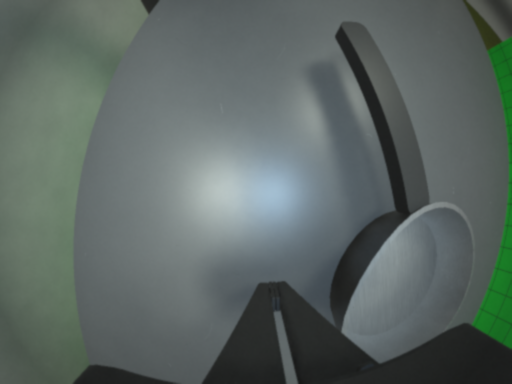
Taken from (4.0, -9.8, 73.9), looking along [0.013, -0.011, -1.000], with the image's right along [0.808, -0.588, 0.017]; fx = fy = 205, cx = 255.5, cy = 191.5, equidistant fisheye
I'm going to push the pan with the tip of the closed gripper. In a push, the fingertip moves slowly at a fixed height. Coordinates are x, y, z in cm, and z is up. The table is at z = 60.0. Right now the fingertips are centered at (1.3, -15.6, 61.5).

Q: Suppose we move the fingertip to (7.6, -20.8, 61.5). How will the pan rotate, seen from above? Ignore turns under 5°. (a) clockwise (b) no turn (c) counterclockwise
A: b

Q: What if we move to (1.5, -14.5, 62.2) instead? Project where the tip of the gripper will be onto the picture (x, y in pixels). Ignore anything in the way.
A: (265, 279)

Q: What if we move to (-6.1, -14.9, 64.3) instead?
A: (172, 350)
